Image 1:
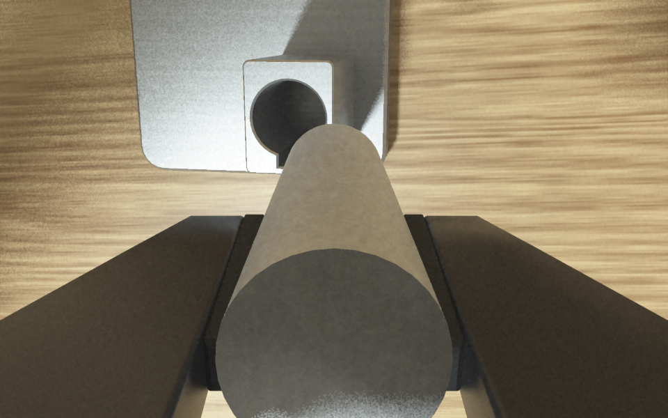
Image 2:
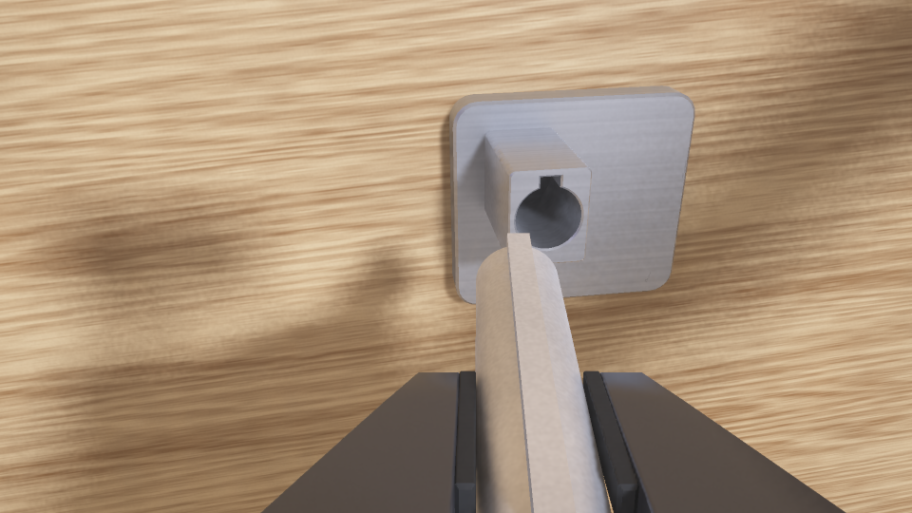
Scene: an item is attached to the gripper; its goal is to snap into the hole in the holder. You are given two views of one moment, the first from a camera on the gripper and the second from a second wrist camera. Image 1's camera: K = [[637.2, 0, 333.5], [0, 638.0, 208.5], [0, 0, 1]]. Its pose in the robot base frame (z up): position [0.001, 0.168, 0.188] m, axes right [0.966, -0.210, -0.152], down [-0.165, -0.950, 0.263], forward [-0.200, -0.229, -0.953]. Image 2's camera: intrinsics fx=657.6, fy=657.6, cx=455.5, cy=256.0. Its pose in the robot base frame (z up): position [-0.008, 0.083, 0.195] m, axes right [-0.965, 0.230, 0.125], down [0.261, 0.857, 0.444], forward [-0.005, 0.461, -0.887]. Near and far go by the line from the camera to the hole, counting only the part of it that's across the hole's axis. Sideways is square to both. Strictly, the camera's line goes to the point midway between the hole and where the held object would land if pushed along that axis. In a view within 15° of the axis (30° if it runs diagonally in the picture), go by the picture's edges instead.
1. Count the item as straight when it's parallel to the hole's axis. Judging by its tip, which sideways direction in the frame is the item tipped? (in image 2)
Right
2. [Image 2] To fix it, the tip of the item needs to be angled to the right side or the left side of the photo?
It needs to be angled to the left side.
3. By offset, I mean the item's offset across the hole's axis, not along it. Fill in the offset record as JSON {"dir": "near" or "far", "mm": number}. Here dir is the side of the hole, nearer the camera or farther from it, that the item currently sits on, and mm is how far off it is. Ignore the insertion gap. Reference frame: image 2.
{"dir": "near", "mm": 10.6}
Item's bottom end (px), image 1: (334, 171)
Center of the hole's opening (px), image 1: (288, 119)
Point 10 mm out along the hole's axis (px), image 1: (277, 125)
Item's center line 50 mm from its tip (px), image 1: (334, 279)
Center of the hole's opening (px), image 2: (549, 218)
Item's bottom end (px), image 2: (516, 282)
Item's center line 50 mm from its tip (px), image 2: (538, 476)
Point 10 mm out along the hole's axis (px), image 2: (559, 235)
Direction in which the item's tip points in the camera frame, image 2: [0.03, -0.46, 0.89]
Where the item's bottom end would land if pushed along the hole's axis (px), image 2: (485, 209)
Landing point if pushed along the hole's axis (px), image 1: (359, 136)
